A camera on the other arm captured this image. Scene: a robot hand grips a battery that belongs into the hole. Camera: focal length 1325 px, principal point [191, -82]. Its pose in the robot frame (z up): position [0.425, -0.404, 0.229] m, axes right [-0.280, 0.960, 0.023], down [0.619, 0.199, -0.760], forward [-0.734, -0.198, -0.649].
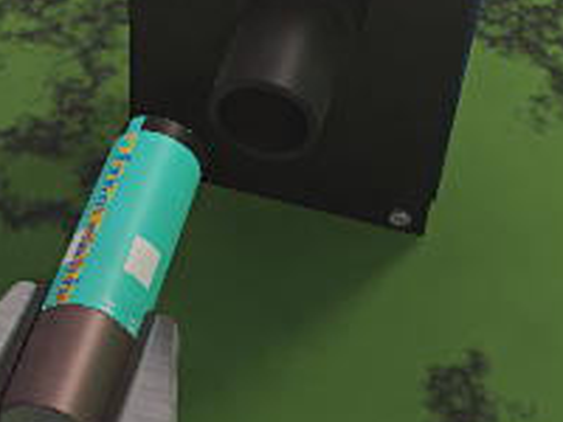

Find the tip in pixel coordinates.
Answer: [162, 146]
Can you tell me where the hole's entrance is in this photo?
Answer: [263, 120]
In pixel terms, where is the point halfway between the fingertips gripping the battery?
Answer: [97, 307]
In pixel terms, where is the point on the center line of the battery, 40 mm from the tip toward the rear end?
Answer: [74, 368]
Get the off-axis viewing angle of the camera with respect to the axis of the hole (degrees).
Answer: 49.7°
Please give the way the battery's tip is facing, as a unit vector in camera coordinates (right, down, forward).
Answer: [0.28, -0.62, 0.74]
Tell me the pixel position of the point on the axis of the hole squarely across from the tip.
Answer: [247, 169]
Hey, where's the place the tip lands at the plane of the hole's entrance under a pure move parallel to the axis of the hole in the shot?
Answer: [181, 98]
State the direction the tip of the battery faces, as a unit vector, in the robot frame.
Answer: [-1.00, 0.00, 0.00]
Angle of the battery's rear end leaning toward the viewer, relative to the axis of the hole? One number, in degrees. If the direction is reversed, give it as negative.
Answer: 0.2
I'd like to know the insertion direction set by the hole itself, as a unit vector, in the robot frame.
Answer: [-1.00, 0.00, 0.00]
